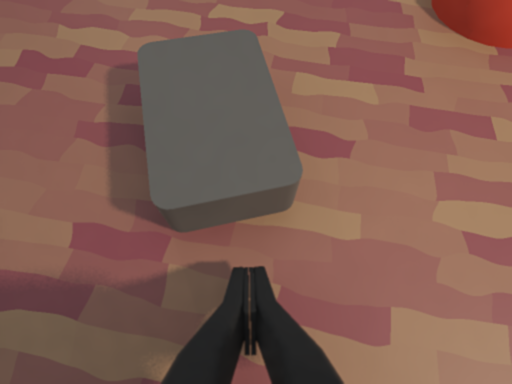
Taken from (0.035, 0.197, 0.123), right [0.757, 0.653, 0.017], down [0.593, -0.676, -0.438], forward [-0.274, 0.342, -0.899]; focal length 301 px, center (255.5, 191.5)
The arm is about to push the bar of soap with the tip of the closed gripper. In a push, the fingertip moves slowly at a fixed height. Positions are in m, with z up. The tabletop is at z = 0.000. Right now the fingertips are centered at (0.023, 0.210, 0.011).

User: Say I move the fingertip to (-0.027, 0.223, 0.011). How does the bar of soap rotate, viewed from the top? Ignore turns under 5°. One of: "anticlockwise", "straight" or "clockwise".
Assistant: clockwise

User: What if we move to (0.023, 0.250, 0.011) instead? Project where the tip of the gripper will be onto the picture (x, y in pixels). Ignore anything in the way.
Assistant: (313, 208)
